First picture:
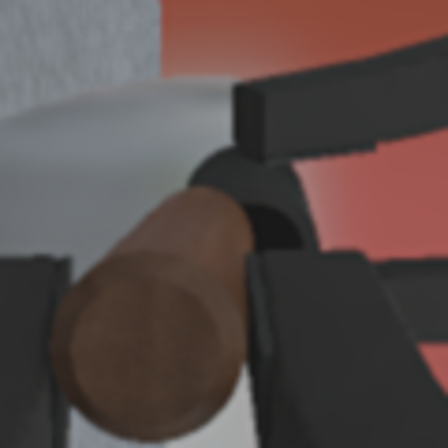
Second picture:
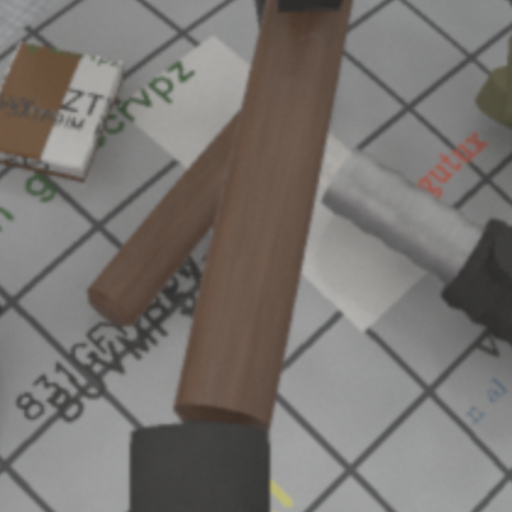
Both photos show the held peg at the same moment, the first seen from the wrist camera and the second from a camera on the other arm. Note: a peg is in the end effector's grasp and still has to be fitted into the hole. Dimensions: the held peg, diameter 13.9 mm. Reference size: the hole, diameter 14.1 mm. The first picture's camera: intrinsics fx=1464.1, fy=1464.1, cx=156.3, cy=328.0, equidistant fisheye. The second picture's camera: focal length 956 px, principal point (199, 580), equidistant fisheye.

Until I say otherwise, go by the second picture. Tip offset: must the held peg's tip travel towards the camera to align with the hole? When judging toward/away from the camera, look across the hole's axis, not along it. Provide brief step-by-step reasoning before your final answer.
The second picture: leading end at (219, 430), hole at (199, 434)
The first picture: leading end at (198, 239), hole at (252, 254)
Let g be the gap along the axis, d the offset away from the second picture's camera, and s the offset to the right in the second picture
s ≈ 2.6 mm
In the second picture it looks 0.5 mm out along the axis: 0.99 g - 0.15 d = 0.5
In the first picture it looks -6.7 mm across the axis (right is positive): -0.99 d + 0.15 s = -6.7
Solving: g = 1.6 mm, d = 7.2 mm
Answer: yes
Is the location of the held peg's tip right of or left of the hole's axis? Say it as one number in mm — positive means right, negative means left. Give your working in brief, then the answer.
Leading end at (219, 430), hole at (199, 434)
Gap along the axis ≈ 1.6 mm
Pushed straight in, it lands at (219, 442)
Its miss has a component of 19.2 px right
Scale that way ≈ 7.4 px/mm
Offset = 19.2 / 7.4 = 2.6 mm
Answer: +2.6
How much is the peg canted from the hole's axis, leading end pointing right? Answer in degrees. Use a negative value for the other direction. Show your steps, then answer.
Leading end at (219, 430)
50 mm back along its center line: (283, 123)
If it were straight, that would be at (217, 109)
The difference has a component of 66.7 px right
At about 6.6 px/mm, that's 66.7 / 6.6 = 10.1 mm
Its tail end leans asin(10.1 / 50) = 12° that way, so its leading end points left
Answer: -12
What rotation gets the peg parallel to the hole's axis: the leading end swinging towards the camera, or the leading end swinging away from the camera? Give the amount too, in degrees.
away, 3°
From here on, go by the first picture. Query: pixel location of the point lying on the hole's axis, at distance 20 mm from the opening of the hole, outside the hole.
(259, 303)
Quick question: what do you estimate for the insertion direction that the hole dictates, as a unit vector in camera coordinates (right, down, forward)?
[0.02, -0.34, 0.94]
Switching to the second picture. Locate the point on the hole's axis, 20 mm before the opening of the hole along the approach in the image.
(199, 289)
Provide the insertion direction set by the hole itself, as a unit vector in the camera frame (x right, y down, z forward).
[0.00, 1.00, 0.00]
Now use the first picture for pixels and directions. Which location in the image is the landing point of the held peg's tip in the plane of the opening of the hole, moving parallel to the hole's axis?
(198, 235)
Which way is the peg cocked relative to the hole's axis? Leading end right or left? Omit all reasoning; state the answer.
right
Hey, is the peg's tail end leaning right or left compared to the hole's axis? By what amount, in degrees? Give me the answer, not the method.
left, 2°
